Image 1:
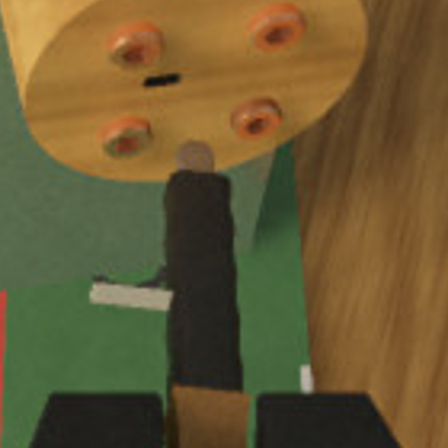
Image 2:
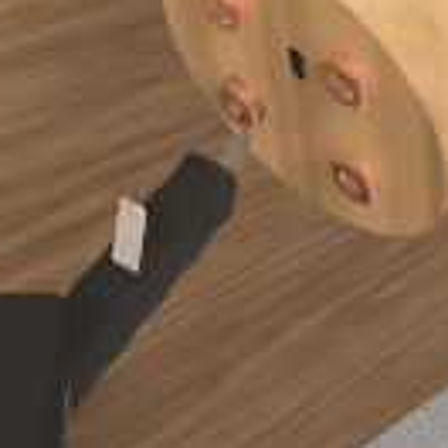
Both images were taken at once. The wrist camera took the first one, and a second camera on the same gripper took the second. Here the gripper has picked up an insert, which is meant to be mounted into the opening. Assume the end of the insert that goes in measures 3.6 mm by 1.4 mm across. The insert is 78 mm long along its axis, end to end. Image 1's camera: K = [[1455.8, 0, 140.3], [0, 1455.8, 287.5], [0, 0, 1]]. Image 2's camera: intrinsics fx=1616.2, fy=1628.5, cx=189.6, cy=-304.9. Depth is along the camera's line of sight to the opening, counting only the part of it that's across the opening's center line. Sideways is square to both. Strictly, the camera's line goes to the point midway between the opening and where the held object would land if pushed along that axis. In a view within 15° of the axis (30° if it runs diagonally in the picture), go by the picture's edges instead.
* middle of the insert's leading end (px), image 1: (195,143)
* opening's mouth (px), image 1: (162,80)
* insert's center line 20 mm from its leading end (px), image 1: (201,291)
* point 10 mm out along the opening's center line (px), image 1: (185,158)
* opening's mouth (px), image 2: (297,63)
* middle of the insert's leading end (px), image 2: (246,139)
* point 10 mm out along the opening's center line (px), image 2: (229,131)
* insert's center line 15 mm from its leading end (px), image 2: (162,240)
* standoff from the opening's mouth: 9.2 mm
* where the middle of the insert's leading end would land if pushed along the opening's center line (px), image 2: (307,77)
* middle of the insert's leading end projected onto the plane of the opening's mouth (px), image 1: (174,71)

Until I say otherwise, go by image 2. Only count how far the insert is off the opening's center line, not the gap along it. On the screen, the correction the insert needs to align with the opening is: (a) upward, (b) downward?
(a) upward

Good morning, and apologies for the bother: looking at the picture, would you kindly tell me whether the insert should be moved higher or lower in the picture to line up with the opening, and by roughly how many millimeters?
Higher, by 1.6 mm

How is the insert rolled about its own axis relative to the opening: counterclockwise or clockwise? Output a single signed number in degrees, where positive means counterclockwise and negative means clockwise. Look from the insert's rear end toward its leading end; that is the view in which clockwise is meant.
-7

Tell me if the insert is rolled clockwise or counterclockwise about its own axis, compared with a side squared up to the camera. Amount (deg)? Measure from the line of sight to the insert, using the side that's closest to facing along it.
Unclear from this view: probably between 5° clockwise and 36° counterclockwise. I'd look again from closer, or from another side.

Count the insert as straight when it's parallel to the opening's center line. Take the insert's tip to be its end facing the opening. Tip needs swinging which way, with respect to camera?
Toward the camera.

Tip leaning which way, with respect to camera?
Away from the camera.

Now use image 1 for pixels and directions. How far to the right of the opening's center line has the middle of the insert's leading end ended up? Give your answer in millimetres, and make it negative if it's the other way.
1.4

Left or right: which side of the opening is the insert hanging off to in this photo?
right
